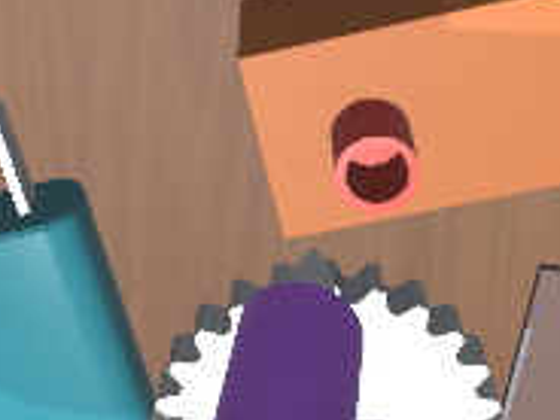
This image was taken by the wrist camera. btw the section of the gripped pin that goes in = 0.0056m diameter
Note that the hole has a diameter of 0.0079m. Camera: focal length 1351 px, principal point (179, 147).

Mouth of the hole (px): (377, 174)
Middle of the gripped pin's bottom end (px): (315, 250)
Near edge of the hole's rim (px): (374, 146)
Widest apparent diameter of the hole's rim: 65 px
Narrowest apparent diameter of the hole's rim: 57 px
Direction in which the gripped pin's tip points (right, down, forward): [0.17, -0.43, 0.89]
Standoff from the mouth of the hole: 17.0 mm
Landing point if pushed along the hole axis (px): (310, 182)
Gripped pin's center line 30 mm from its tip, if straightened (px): (326, 410)
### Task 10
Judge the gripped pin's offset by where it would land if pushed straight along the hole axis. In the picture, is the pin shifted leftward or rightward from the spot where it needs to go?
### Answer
It's shifted leftward.
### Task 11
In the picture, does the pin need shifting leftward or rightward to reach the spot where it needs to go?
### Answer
It needs shifting rightward.
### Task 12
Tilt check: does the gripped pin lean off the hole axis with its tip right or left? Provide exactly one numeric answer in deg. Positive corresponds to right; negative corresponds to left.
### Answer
+7
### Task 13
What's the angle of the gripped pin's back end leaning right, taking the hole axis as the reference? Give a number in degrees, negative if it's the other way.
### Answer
-7
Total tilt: 7°
